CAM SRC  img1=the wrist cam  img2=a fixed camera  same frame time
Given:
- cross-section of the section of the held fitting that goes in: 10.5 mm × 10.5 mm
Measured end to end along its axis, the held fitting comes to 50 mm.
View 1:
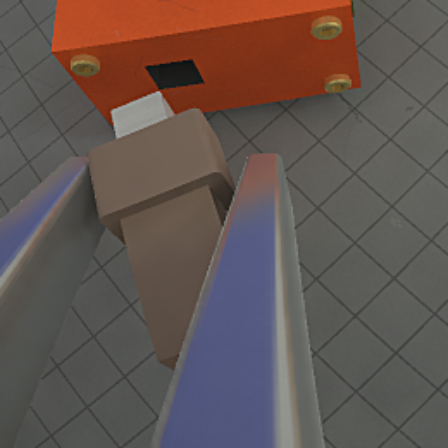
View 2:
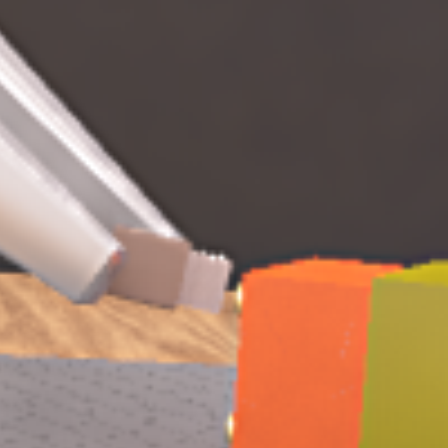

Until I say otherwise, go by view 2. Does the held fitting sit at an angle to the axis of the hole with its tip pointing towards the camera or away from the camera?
Away
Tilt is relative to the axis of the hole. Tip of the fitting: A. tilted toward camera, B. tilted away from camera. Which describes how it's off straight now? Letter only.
B
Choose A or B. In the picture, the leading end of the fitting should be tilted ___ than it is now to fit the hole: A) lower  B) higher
B
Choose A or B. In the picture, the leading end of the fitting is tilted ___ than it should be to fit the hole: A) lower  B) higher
A
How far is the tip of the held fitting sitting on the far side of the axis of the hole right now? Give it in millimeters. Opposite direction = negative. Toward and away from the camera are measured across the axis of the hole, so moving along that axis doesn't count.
2.9
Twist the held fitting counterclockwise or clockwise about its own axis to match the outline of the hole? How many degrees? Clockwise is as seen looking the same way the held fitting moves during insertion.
Clockwise, 3°
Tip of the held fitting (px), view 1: (145, 114)
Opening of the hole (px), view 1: (175, 75)
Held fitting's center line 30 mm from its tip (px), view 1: (181, 245)
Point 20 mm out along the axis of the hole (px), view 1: (178, 160)
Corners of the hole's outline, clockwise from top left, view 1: (144, 66), (192, 59), (205, 83), (159, 89)
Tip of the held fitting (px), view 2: (224, 287)
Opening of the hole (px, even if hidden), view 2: (285, 344)
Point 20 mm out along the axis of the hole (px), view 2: (185, 333)
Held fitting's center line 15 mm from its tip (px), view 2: (148, 268)
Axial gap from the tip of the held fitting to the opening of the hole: 13.7 mm
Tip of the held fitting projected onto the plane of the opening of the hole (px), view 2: (293, 294)
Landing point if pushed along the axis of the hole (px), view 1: (145, 55)
